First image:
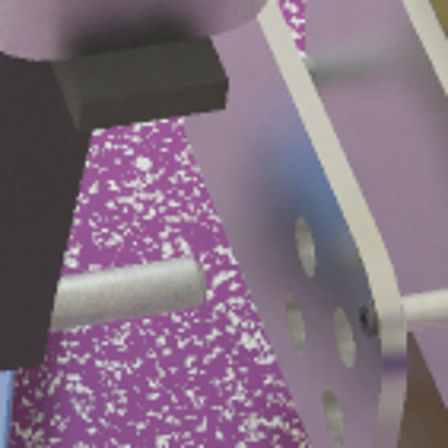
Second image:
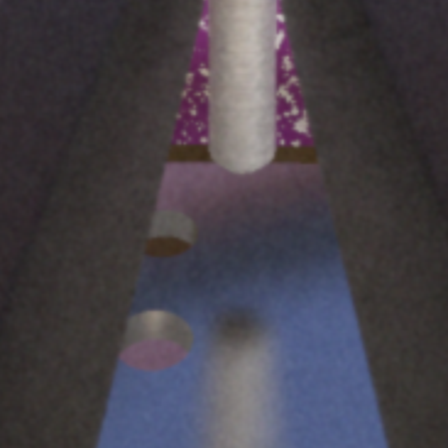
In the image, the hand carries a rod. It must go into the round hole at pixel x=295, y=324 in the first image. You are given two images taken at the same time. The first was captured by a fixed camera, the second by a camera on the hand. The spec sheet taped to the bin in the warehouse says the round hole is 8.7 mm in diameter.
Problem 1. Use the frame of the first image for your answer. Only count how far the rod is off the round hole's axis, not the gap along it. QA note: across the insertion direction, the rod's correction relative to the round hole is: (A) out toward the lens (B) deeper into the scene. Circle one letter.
A
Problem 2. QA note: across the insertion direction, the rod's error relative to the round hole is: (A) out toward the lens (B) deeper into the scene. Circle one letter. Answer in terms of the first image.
B
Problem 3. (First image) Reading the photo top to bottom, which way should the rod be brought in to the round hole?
Toward the bottom
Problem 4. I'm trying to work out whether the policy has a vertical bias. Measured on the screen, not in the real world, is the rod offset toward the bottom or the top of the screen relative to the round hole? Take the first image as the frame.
Top
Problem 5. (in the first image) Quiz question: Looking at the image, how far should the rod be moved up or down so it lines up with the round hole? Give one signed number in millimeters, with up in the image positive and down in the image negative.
-9 mm
